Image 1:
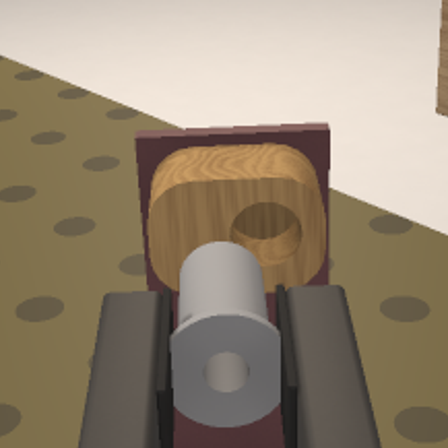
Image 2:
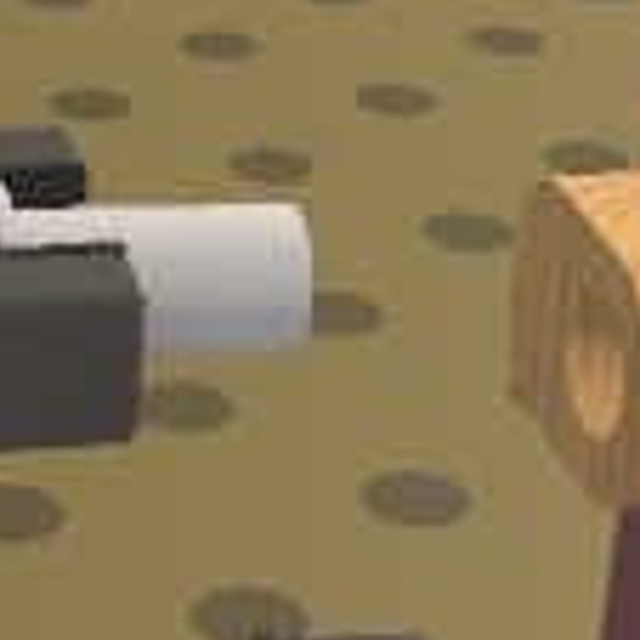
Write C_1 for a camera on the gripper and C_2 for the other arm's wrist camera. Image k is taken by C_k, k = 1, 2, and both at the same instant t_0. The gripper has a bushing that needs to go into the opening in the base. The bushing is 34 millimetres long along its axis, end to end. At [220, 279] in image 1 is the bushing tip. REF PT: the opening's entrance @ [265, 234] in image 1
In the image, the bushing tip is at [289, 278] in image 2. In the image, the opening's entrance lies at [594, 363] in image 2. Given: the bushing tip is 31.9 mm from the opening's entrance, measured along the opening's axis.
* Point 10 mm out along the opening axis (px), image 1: [268, 256]
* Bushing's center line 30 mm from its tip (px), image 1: [225, 360]
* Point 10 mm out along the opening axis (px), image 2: [506, 369]
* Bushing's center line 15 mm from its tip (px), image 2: [154, 282]
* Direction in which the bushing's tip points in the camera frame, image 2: [0.97, -0.04, 0.23]
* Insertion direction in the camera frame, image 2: [0.98, -0.07, 0.20]
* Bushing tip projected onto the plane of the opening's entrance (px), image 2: [569, 260]
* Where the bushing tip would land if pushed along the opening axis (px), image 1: [218, 207]
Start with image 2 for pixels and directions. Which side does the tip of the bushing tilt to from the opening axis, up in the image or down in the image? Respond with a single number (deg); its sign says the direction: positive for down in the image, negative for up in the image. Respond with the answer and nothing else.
2
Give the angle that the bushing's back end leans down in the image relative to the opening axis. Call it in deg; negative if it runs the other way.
-2
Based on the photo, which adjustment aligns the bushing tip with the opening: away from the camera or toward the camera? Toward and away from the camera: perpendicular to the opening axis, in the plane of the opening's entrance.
Toward
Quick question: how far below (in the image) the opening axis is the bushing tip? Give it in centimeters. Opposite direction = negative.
-1.13
